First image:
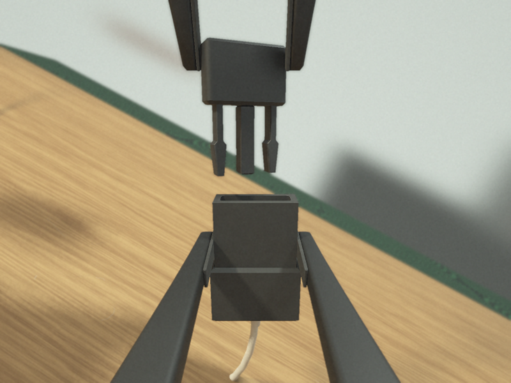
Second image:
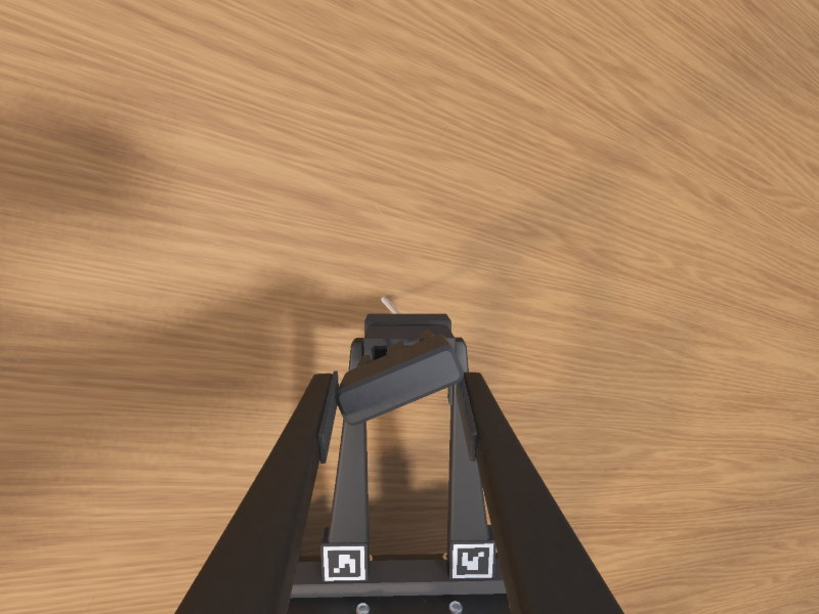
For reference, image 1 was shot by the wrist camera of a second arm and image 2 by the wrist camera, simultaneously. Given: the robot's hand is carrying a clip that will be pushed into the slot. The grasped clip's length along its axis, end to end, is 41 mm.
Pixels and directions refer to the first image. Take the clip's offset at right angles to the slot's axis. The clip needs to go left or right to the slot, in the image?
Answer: Right

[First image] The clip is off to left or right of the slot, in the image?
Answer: Left

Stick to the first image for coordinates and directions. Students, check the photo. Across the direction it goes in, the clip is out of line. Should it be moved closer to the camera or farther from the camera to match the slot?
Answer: Closer

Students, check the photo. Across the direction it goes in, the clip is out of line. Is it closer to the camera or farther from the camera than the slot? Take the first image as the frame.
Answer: Farther

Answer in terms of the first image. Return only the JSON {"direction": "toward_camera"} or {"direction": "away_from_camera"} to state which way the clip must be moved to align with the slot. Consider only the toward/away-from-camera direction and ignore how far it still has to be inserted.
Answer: {"direction": "toward_camera"}

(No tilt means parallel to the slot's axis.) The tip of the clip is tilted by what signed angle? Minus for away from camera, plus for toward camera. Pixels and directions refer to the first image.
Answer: +2°
